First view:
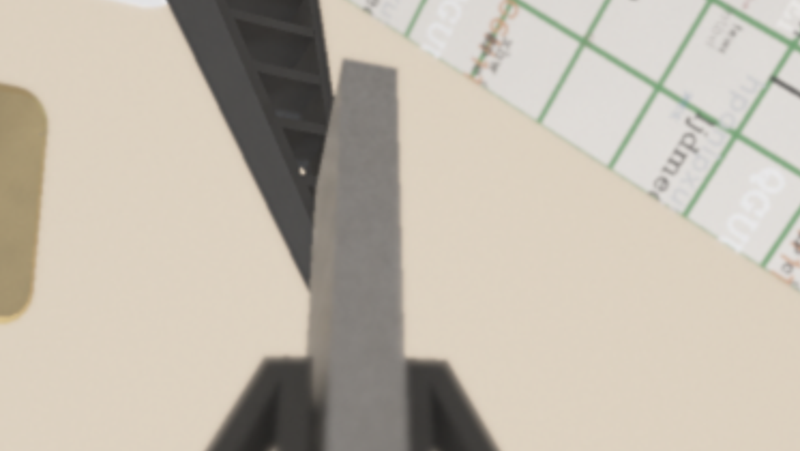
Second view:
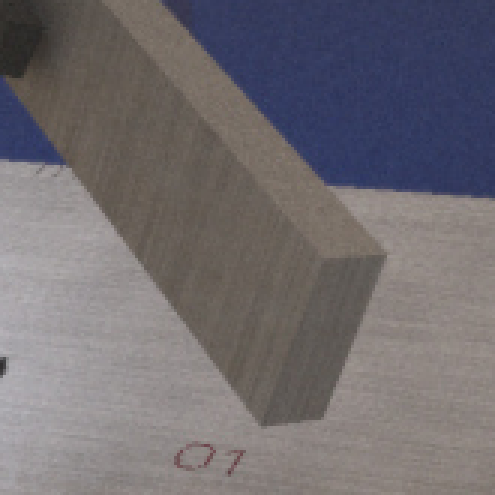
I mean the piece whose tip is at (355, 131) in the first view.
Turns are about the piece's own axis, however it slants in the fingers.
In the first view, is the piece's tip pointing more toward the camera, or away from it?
away
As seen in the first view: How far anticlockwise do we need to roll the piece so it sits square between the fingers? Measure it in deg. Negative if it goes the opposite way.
+10
